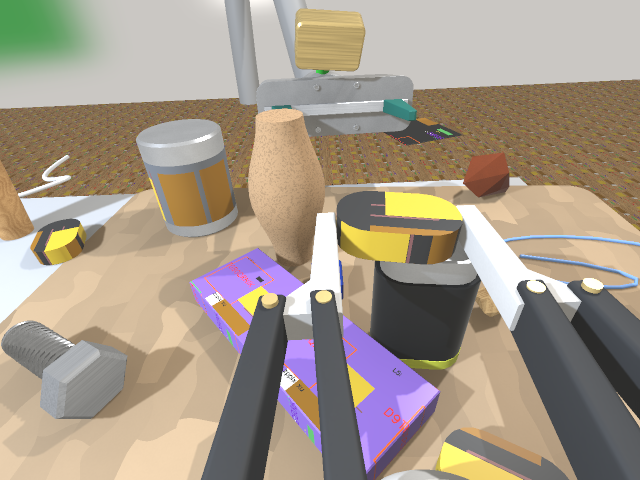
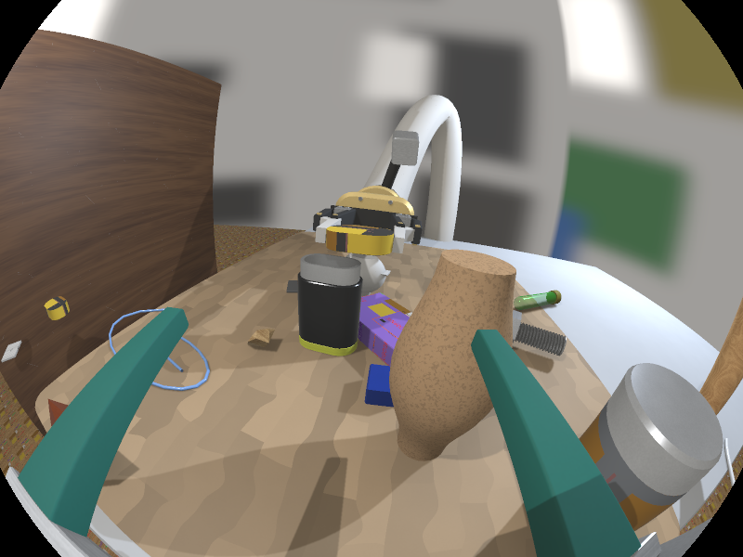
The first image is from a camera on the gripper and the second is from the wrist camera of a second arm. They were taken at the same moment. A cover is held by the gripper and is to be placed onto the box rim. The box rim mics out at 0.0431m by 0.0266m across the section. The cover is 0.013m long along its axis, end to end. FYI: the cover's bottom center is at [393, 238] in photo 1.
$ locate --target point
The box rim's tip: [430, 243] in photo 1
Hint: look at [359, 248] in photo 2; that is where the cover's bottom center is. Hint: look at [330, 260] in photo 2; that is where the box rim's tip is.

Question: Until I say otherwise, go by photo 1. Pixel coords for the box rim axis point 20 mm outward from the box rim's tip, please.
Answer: [438, 204]
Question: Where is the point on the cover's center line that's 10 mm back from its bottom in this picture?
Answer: [396, 218]
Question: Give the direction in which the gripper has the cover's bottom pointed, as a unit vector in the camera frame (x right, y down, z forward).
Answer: [0.01, 0.81, 0.58]
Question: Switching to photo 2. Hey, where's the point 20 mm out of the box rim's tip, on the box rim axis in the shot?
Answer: [331, 232]
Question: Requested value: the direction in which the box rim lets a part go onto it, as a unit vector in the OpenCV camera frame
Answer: [-0.09, 0.93, 0.36]
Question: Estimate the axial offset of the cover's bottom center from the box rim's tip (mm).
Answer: 9.2 mm
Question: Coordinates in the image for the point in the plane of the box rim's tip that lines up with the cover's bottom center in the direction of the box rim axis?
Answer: [358, 260]
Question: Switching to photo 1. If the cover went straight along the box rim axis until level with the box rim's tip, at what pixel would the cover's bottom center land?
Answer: [392, 256]
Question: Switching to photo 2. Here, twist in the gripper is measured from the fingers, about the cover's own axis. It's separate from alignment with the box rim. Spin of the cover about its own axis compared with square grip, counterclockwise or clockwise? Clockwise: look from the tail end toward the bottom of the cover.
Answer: Clockwise
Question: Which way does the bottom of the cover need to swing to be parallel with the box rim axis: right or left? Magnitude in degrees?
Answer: Left, 2°
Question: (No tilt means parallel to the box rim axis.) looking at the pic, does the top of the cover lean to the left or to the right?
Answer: left
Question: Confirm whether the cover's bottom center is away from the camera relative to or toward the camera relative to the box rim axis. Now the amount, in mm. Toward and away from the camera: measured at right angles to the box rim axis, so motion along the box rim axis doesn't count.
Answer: Away, 4.8 mm
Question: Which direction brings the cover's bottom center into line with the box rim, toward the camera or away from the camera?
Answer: Toward
